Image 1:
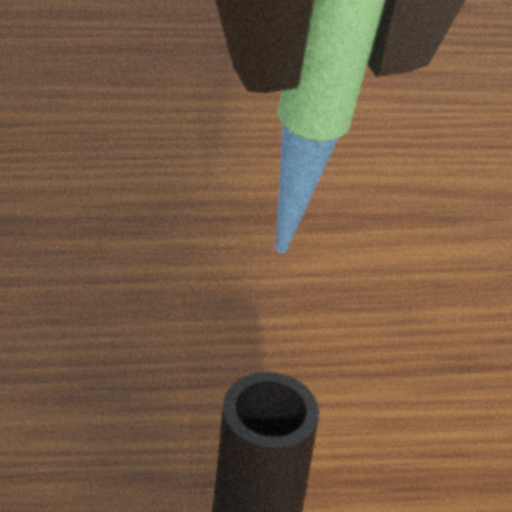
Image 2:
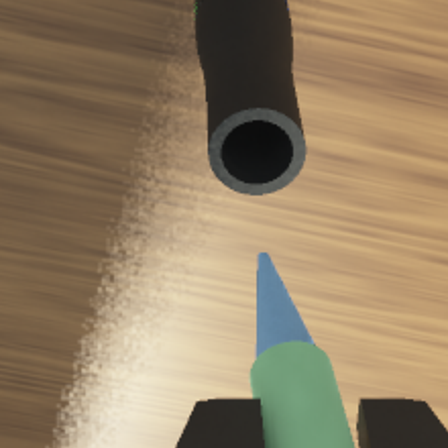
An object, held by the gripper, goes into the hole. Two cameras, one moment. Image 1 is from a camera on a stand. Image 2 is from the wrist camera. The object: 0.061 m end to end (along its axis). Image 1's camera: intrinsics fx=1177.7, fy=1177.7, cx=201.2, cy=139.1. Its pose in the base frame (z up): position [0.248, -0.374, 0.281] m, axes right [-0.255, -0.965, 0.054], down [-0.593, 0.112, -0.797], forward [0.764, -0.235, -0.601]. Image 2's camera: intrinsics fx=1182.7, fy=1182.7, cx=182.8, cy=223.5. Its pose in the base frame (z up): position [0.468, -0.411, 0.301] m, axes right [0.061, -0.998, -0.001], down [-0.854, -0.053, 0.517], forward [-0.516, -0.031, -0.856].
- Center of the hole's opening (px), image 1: [271, 408]
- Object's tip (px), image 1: [281, 249]
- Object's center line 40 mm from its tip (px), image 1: [334, 35]
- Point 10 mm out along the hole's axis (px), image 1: [276, 369]
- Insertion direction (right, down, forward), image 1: [-0.05, 0.80, 0.60]
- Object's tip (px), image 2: [263, 256]
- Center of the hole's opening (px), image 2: [257, 152]
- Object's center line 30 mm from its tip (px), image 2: [295, 394]
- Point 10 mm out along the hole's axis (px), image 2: [260, 181]
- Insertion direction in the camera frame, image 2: [0.00, -0.52, 0.86]
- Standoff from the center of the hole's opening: 36 mm
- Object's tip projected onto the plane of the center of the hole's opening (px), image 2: [251, 142]
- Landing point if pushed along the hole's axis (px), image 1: [261, 401]

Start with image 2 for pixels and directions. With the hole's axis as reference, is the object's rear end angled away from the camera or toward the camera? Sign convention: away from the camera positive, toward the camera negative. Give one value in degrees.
3

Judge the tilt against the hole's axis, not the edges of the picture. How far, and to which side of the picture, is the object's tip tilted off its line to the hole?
4° to the left

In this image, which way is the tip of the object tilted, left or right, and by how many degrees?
Left, 4 degrees

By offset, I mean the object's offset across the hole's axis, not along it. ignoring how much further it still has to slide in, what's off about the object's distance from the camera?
it's too close

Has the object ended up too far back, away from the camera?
No
